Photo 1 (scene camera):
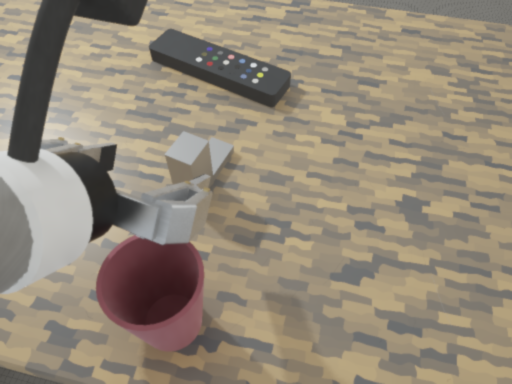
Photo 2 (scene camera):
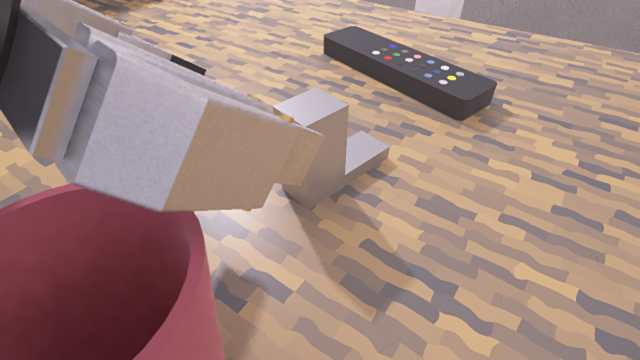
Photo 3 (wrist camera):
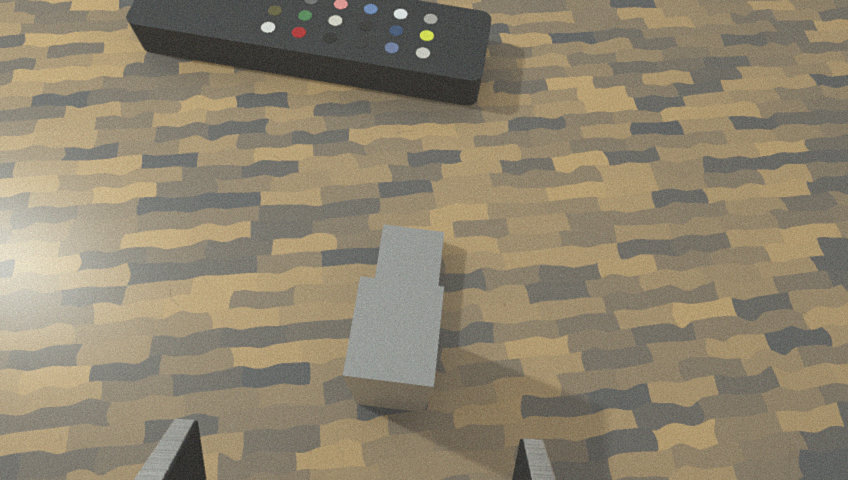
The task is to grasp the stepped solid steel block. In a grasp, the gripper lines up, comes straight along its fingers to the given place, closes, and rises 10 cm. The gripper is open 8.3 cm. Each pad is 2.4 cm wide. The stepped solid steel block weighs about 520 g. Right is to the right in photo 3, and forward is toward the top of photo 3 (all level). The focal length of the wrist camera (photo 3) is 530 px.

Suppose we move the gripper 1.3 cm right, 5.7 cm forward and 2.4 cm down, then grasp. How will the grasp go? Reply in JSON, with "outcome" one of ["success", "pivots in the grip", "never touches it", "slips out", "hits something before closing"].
{"outcome": "success"}

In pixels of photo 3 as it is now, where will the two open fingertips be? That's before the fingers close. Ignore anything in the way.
[292, 285] and [525, 299]

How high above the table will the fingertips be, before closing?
4.4 cm

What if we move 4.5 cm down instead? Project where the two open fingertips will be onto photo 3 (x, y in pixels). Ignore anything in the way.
[246, 460] and [487, 473]

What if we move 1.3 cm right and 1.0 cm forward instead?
[256, 413] and [555, 430]

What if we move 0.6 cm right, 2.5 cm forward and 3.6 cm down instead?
[266, 383] and [503, 397]
